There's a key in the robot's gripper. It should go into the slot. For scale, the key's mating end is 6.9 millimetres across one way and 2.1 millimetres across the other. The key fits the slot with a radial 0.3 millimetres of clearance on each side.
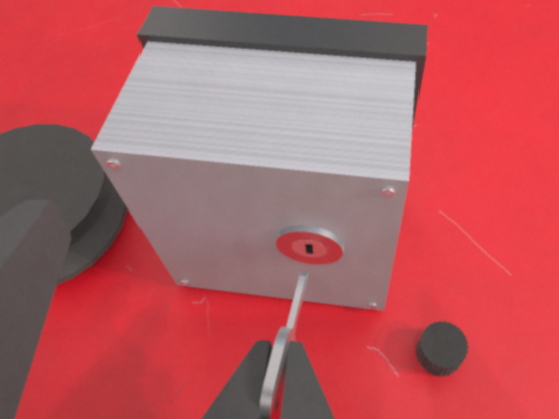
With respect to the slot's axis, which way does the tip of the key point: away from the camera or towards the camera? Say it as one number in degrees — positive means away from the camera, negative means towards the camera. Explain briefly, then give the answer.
Tip at (305, 271)
30 mm back along its center line: (283, 357)
If it were straight, that would be at (289, 358)
The difference has a component of 0.6 px away from the camera
At about 0.89 px/mm, that's 0.6 / 0.89 = 0.7 mm
Its rear end leans asin(0.7 / 30) = 1° that way, so its tip points towards the camera
Answer: -1
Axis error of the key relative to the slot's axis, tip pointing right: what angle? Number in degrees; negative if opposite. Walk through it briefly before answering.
Tip at (305, 271)
30 mm back along its center line: (283, 357)
If it were straight, that would be at (289, 358)
The difference has a component of 5.9 px left
At about 3.16 px/mm, that's 5.9 / 3.16 = 1.9 mm
Its rear end leans asin(1.9 / 30) = 4° that way, so its tip points right
Answer: +4
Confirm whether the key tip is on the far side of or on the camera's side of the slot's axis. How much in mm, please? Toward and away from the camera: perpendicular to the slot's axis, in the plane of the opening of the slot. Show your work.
Tip at (305, 271), slot at (309, 248)
Gap along the axis ≈ 9.3 mm
Pushed straight in, it lands at (309, 248)
Its miss has a component of 0.0 px towards the camera
Scale that way ≈ 1.28 px/mm
Offset = 0.0 / 1.28 = 0.0 mm
Answer: 0.0 mm
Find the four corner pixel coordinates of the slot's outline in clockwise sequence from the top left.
(304, 242), (312, 243), (313, 253), (306, 252)
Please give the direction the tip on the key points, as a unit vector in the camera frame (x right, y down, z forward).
[0.20, -0.81, 0.54]
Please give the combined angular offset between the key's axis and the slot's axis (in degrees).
4
